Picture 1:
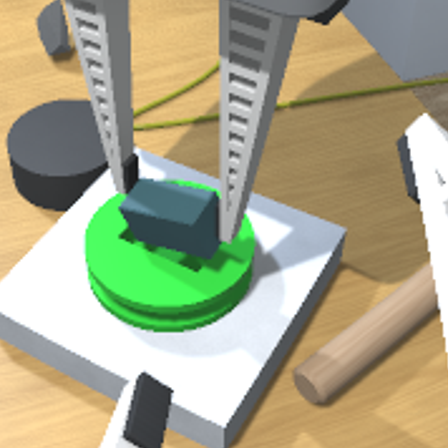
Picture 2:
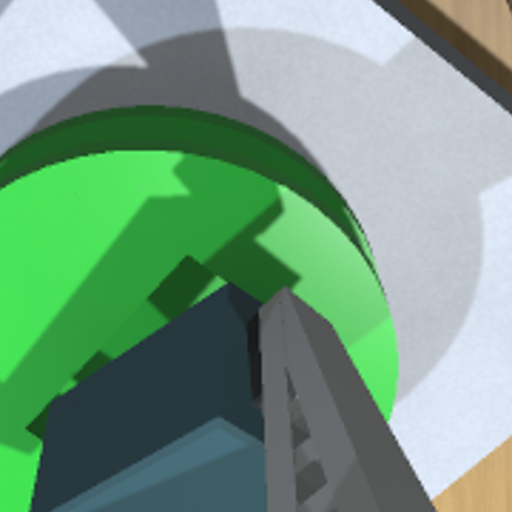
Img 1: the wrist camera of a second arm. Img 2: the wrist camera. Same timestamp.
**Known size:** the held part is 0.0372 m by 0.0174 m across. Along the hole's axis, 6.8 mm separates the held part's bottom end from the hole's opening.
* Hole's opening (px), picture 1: [168, 240]
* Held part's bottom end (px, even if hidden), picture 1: [184, 235]
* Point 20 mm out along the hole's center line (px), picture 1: [167, 205]
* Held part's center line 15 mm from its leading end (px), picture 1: [171, 209]
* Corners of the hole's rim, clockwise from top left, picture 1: [141, 210], [220, 243], [198, 272], [117, 237]
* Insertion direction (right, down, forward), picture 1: [0.00, 0.75, 0.66]
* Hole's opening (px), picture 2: [152, 380]
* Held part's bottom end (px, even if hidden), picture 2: [183, 372]
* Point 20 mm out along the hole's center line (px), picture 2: [146, 467]
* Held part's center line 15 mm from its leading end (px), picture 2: [173, 466]
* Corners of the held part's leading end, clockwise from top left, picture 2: [59, 397], [230, 282], [323, 343], [144, 446]
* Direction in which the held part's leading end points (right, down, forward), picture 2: [0.16, -0.73, 0.67]
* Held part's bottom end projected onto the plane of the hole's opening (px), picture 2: [183, 345]
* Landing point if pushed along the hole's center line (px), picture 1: [184, 246]
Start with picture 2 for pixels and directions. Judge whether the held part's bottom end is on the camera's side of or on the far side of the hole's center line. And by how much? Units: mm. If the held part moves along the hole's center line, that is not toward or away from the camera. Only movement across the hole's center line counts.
6.2 mm to the camera's side
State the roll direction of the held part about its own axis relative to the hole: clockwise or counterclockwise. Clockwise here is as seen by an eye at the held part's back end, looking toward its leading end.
Clockwise
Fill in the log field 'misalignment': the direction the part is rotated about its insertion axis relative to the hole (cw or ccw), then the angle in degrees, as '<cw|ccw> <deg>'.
cw 3
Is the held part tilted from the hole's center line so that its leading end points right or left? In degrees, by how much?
3° right
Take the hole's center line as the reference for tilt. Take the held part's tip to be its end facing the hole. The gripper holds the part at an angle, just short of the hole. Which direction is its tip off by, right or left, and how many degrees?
Right, 3 degrees
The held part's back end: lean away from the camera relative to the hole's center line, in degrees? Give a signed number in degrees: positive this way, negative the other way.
+20
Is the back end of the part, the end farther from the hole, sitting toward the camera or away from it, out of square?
Away from it
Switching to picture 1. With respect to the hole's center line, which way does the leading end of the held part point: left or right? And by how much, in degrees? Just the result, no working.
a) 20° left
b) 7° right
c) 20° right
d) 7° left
c
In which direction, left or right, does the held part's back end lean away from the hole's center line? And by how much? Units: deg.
20° left
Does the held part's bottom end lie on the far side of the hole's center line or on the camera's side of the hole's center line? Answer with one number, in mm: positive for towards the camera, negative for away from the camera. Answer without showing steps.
+3.7
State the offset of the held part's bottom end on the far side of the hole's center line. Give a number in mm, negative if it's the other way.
-3.7
